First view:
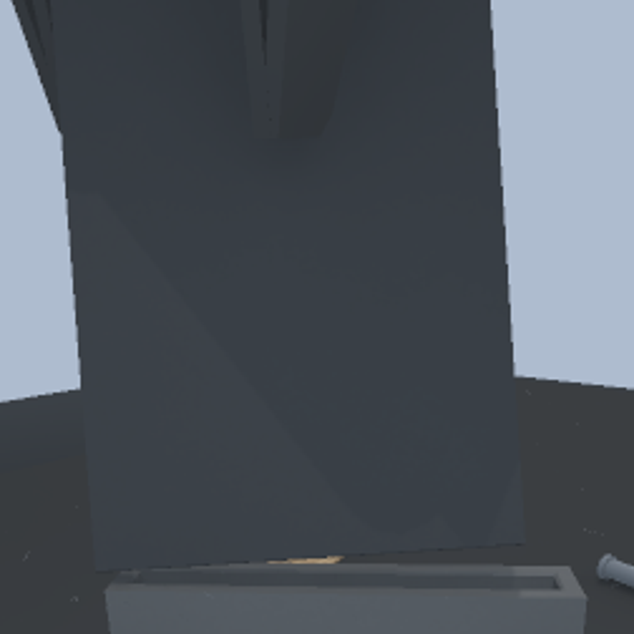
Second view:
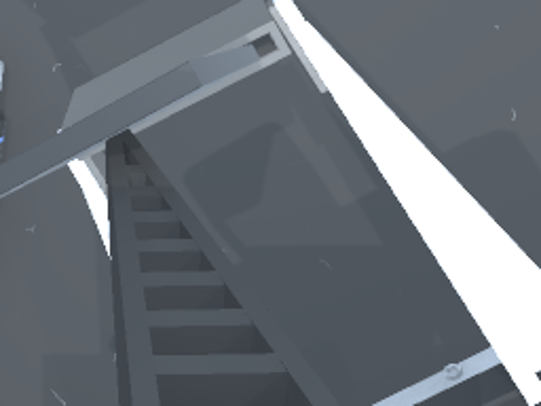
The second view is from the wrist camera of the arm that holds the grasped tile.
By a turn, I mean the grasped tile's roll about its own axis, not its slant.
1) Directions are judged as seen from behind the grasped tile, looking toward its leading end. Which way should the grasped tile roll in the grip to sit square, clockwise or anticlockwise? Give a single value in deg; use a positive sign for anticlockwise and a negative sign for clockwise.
-28
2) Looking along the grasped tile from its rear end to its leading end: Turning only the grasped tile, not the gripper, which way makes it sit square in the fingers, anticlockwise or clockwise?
clockwise
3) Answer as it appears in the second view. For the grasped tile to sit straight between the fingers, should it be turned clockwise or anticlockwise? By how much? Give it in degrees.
28 deg clockwise
